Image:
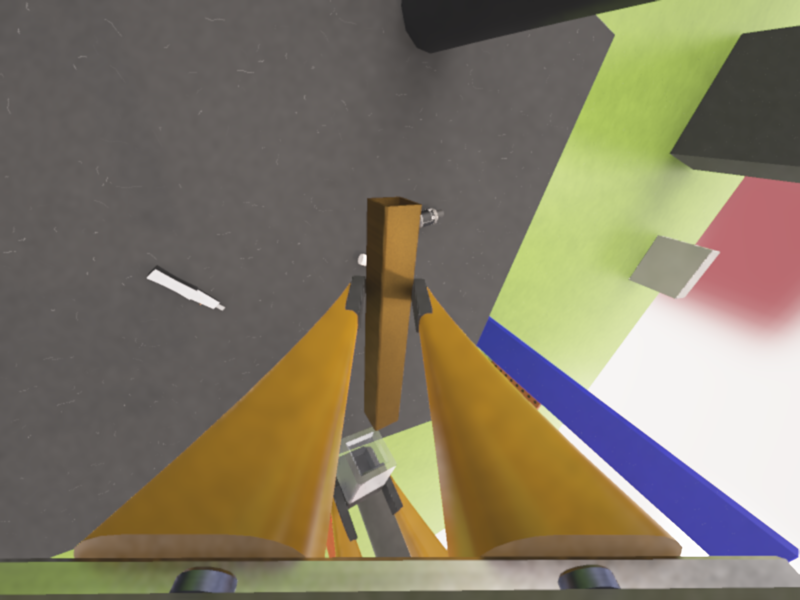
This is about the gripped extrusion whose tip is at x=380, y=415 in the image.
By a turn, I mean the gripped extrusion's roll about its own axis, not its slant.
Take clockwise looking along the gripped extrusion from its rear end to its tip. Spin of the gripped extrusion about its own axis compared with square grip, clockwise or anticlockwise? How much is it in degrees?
30° anticlockwise

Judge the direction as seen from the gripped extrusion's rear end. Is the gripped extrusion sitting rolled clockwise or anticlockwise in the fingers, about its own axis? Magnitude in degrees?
30° anticlockwise

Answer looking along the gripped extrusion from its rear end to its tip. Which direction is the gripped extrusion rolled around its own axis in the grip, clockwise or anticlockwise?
Anticlockwise

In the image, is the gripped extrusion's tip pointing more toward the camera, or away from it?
Away
